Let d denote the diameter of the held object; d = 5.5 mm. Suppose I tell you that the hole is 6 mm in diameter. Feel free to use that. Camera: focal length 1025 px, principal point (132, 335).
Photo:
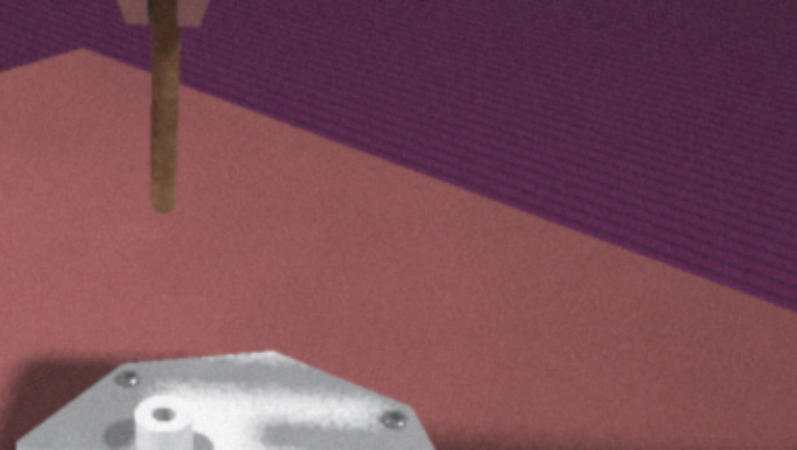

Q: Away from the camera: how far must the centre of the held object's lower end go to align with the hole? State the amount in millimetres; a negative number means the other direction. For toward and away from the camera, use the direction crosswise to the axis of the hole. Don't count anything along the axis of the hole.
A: -0.8
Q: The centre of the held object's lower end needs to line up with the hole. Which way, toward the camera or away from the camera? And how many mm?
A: Toward, 0.8 mm
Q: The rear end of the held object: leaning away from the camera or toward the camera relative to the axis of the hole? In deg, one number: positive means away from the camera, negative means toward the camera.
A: 1.6
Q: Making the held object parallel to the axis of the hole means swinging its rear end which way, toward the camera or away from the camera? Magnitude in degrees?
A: Toward, 1.6 degrees
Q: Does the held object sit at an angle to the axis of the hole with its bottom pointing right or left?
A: Left
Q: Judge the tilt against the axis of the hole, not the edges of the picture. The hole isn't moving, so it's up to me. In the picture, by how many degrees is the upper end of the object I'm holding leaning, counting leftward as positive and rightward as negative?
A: -1.6°
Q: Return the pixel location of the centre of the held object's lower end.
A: (162, 209)
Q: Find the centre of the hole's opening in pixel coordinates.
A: (164, 413)
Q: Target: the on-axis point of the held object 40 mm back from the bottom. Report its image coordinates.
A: (166, 18)
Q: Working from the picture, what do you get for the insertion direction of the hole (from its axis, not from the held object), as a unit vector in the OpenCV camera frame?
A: [0.03, 0.83, 0.56]
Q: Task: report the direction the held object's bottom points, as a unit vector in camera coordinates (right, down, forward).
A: [0.00, 0.84, 0.54]
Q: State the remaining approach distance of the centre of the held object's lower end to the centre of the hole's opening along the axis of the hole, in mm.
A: 54.4 mm
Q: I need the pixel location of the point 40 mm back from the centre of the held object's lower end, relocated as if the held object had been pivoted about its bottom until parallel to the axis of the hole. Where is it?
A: (160, 20)
